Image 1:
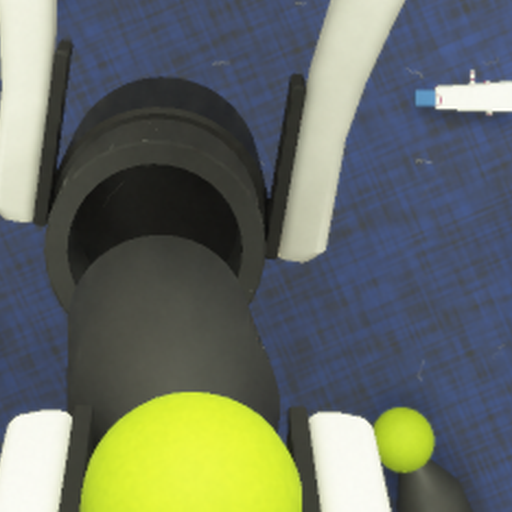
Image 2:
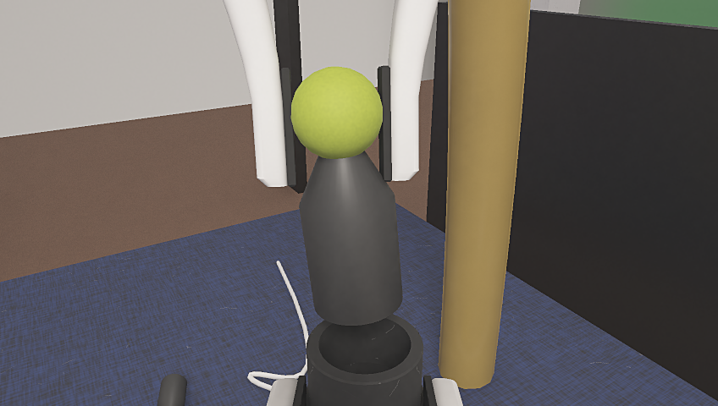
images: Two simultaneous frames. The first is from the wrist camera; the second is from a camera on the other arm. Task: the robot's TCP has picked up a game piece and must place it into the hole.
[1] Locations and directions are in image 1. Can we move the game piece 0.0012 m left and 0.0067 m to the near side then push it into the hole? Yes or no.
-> No. Swing the game piece's rear end 5.3° left, pivoting on its leading end. Then make that move, and slide it straight in.
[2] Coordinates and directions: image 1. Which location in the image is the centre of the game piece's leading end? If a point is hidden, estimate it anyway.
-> [157, 320]
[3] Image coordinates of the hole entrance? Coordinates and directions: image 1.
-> [154, 249]
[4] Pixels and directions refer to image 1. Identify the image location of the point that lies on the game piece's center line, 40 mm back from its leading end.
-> [185, 473]
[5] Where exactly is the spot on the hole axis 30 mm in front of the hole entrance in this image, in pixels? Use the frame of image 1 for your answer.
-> [146, 325]
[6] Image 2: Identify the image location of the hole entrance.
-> [364, 342]
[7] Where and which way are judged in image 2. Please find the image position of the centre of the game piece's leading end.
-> [358, 301]
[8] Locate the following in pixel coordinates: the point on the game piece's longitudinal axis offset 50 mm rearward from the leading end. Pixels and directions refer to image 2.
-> [335, 97]
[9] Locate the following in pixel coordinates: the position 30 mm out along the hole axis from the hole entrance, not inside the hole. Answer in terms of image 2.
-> [364, 229]
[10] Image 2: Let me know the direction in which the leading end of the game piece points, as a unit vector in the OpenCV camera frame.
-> [0.09, 0.92, 0.38]
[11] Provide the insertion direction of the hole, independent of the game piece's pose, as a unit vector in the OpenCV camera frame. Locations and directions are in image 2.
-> [0.00, 0.92, 0.40]
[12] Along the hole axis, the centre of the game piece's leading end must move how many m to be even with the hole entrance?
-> 0.0071 m
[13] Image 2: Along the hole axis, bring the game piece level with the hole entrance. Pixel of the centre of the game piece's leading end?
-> [358, 325]
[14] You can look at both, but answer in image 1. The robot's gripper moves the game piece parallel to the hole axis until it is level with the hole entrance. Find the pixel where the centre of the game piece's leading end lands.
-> [159, 303]
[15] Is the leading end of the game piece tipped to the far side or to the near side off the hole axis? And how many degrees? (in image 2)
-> near side, 1.6°
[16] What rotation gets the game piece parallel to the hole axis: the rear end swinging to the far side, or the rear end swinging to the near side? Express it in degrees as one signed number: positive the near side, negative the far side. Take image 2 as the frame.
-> +1.6
